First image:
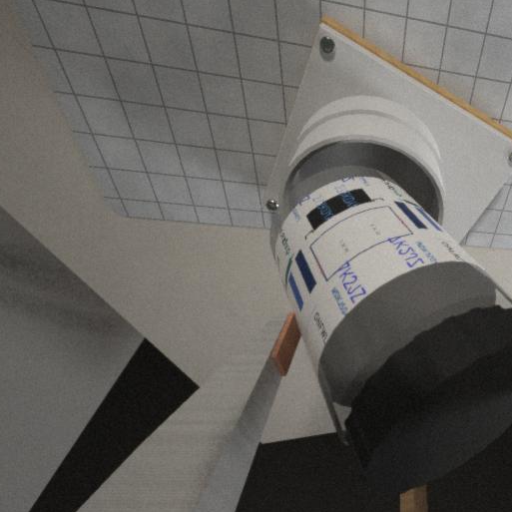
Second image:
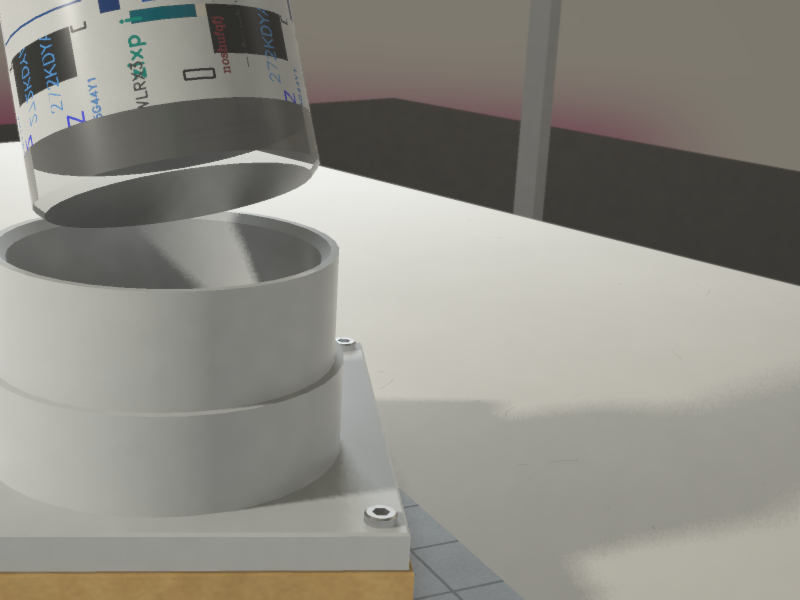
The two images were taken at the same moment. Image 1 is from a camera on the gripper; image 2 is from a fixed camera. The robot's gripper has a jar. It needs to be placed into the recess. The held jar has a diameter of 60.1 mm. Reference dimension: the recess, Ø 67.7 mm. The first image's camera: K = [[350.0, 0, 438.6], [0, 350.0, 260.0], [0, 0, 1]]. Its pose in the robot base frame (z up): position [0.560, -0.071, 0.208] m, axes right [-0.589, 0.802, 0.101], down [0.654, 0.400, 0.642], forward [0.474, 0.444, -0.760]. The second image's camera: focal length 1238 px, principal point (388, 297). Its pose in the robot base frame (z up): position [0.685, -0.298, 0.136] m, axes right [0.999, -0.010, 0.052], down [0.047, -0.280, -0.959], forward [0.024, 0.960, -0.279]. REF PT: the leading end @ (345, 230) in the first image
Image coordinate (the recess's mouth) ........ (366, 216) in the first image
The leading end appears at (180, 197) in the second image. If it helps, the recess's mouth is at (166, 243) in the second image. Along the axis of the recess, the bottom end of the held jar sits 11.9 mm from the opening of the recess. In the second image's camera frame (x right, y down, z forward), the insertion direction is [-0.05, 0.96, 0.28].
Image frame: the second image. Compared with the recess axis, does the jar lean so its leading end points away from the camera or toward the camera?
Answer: Toward

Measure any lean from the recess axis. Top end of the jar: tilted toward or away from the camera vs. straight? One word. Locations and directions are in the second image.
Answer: away

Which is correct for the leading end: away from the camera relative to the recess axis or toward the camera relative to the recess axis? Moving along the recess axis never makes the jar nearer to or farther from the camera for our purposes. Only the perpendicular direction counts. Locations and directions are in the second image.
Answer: Toward

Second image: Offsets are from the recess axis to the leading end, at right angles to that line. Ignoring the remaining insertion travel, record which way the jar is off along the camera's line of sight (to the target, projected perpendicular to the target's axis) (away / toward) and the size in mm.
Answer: Toward, 8 mm

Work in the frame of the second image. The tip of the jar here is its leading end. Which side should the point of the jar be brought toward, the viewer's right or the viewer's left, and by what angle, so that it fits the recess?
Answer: The viewer's left, 10.2°

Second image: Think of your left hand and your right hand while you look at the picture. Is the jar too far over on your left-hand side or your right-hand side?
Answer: It's too far over on the right-hand side.

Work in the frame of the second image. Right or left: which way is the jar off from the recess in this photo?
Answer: It's off to the right.

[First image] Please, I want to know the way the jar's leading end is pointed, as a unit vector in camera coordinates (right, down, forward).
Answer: [-0.51, -0.57, 0.65]

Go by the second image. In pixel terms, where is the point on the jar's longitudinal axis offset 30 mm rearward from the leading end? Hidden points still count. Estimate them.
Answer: (155, 59)

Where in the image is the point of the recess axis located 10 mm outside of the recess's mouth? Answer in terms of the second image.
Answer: (167, 198)

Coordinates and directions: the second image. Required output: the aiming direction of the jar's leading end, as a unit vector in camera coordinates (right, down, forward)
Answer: [0.19, 0.98, -0.08]

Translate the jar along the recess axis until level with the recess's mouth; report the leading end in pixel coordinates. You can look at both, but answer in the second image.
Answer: (180, 252)

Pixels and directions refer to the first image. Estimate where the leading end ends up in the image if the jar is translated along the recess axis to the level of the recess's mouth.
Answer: (347, 215)
